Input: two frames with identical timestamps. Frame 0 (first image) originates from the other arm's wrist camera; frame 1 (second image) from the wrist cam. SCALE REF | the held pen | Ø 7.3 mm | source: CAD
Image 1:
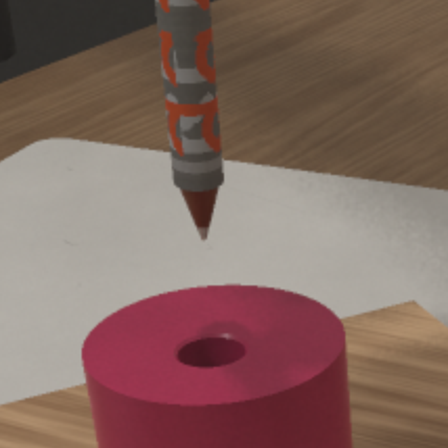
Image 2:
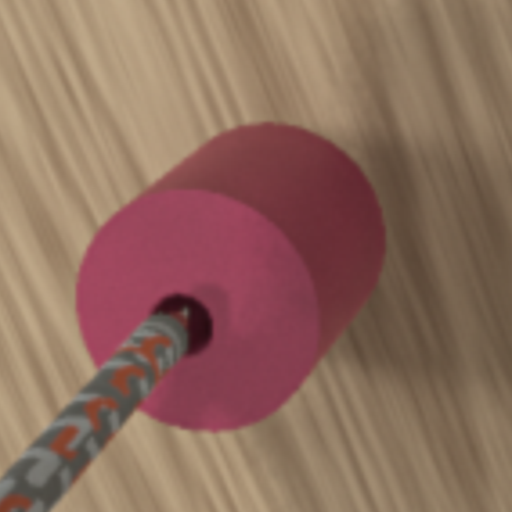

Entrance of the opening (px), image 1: (211, 350)
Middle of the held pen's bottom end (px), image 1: (204, 239)
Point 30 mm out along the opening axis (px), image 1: (187, 160)
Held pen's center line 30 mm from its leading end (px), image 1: (186, 43)
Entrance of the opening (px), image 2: (180, 326)
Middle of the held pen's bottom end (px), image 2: (185, 312)
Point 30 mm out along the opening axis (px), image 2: (110, 397)
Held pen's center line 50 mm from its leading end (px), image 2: (51, 465)
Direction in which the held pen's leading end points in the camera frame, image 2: [0.41, -0.49, 0.77]
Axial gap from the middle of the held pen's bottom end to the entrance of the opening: 13.9 mm
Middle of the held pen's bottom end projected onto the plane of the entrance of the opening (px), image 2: (216, 282)
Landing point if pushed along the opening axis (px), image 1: (214, 321)
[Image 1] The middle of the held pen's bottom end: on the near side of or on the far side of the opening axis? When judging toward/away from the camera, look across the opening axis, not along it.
Far side
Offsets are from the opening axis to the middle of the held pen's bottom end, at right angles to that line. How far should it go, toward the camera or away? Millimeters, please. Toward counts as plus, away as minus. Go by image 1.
+9.6 mm
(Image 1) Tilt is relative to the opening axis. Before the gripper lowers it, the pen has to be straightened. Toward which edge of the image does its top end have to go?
Left
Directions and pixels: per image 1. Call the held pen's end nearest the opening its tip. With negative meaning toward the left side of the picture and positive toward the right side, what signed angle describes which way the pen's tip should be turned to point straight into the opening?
+2°
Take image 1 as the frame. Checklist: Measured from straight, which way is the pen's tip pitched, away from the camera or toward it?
The tip is pitched 3° away from the camera.
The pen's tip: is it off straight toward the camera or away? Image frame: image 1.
Away, by 3°.
